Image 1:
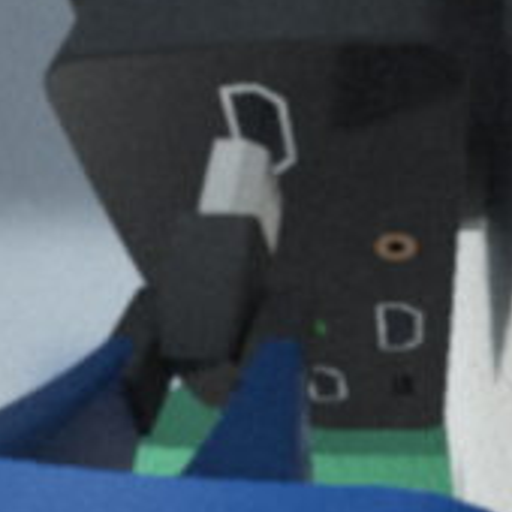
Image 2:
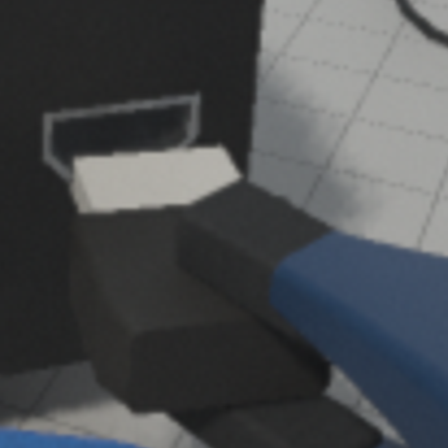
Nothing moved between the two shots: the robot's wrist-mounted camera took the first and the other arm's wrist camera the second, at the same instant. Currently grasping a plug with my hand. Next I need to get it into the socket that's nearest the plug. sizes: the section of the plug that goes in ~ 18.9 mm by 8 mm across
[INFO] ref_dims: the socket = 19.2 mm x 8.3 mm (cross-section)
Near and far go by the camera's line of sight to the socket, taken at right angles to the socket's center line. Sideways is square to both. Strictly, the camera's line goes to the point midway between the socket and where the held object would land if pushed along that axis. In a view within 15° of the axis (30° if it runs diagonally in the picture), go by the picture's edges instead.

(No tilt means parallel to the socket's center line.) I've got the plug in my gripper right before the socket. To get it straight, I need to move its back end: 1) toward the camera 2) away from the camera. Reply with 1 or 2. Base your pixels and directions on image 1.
1
